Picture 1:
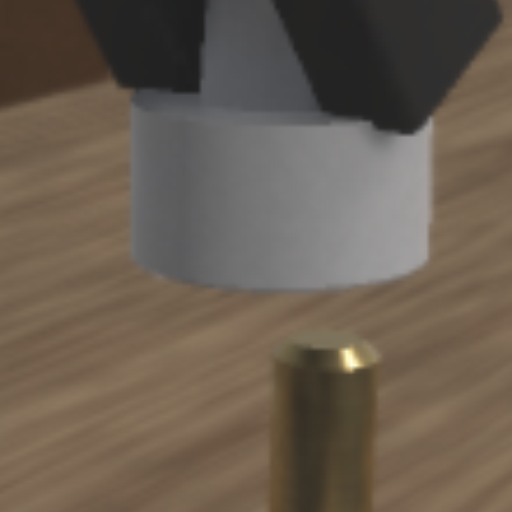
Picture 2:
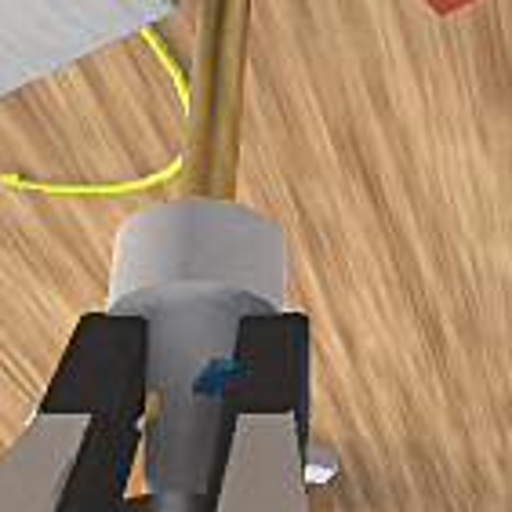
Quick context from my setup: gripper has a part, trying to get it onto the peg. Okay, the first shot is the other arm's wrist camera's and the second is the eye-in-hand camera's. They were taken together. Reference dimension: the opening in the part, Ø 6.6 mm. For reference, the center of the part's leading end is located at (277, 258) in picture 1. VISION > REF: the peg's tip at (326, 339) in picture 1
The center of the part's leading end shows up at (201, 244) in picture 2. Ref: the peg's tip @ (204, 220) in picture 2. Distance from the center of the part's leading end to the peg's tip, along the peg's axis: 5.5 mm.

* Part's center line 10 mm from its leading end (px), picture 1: (279, 82)
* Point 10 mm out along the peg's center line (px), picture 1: (332, 169)
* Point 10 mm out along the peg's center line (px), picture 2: (196, 307)
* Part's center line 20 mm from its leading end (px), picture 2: (186, 439)
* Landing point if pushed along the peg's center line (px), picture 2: (205, 197)
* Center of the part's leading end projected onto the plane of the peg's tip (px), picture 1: (274, 351)
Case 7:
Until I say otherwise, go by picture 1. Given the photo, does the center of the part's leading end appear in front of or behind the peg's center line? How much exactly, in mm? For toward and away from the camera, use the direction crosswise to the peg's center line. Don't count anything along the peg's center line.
In front, 3 mm
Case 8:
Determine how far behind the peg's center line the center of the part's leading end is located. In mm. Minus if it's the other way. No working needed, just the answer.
-3
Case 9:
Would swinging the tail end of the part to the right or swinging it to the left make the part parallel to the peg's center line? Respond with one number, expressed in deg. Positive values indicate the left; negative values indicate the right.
-1
